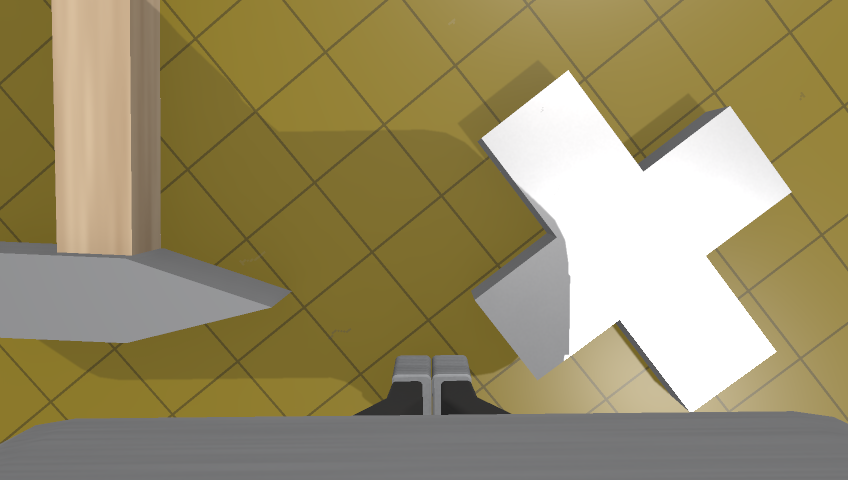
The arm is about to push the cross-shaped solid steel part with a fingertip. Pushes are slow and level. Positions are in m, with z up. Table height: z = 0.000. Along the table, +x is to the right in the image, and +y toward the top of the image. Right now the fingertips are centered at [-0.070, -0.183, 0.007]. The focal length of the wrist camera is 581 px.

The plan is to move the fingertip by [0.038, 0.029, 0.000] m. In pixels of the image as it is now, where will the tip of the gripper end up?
[574, 289]

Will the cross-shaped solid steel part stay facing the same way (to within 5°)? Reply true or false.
true

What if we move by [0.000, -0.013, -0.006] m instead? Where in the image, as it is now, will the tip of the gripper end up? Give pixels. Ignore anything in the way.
[431, 433]

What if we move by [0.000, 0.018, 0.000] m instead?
[431, 331]
